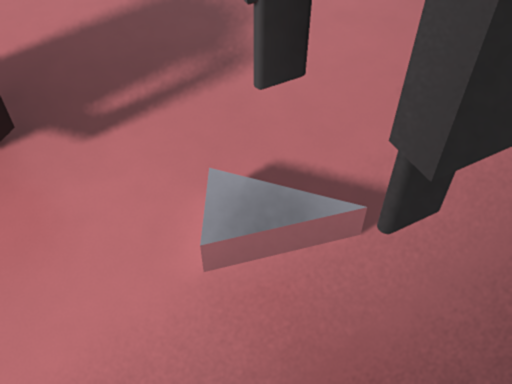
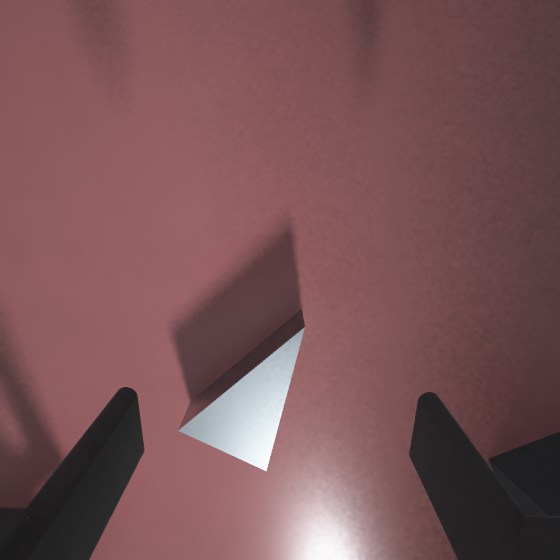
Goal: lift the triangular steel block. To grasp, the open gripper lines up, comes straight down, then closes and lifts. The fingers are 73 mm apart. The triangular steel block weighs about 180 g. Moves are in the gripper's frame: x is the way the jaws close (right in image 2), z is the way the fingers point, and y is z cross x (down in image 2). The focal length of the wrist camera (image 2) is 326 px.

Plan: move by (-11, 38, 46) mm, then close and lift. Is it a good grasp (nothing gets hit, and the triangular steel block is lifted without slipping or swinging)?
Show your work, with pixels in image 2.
Open fingertips: (169, 417) and (334, 420)
Their height above the table: 4 mm
Way in: clear.
The fingers overlap it by 14 mm from their tips.
Width at the pads: 39 mm
Once gripped, the pads press on it about 5° from head-on.
Weight: about 180 g
Center of mass: (250, 398), 14 mm horizontally from the middle of where it's gripped
The pads can hold that.
Answer: Yes
